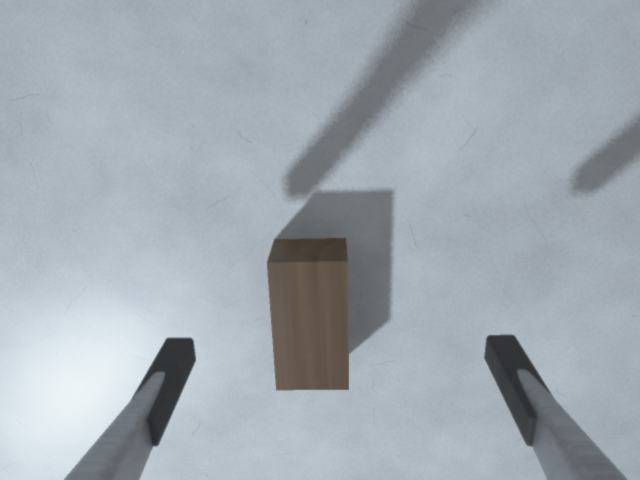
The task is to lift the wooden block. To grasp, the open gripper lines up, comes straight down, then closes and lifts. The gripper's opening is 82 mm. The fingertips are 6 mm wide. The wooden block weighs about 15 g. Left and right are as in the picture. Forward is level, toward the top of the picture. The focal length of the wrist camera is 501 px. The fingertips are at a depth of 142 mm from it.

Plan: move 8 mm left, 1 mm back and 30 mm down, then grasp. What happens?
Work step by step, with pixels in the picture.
Open fingertips: (194, 302) and (435, 300)
Their height above the table: 13 mm
Way in: clear.
The fingers overlap it by 8 mm from their tips.
Width at the pads: 24 mm
Once gripped, the pads press on it head-on.
Weight: about 15 g
Center of mass: (311, 313), 6 mm horizontally from the middle of where it's gripped
The pads can hold that.
Answer: It's held firmly, and lifts cleanly.

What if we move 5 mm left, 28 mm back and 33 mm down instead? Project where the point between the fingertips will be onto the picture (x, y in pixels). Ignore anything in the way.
(323, 363)

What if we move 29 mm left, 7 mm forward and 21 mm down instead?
(246, 291)
